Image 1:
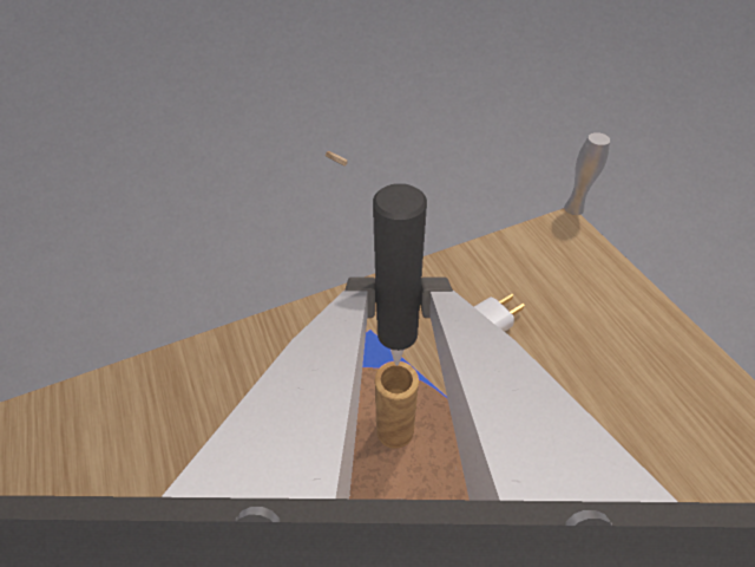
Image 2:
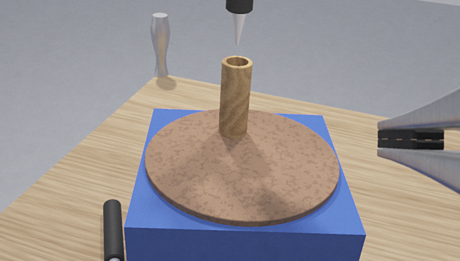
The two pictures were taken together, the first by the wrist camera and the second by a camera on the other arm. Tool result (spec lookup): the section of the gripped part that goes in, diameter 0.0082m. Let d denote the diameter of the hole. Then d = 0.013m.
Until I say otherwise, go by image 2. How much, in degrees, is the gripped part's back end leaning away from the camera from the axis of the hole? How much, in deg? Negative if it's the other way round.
0
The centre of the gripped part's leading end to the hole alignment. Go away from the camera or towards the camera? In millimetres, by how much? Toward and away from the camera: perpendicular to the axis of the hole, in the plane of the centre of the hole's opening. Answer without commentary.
0.7 mm towards
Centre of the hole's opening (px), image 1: x=396, y=379
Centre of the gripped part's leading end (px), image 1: x=397, y=363
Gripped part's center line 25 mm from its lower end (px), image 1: x=397, y=325
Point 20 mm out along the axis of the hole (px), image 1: x=397, y=351
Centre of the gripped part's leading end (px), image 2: x=236, y=44
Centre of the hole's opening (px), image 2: x=237, y=61
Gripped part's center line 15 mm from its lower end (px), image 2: x=238, y=18
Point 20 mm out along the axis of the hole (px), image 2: x=239, y=27
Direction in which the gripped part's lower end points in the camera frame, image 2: [-0.05, 0.85, 0.53]
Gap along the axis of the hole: 10.0 mm
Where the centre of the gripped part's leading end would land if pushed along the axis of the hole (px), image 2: x=235, y=60
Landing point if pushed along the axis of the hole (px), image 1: x=396, y=376
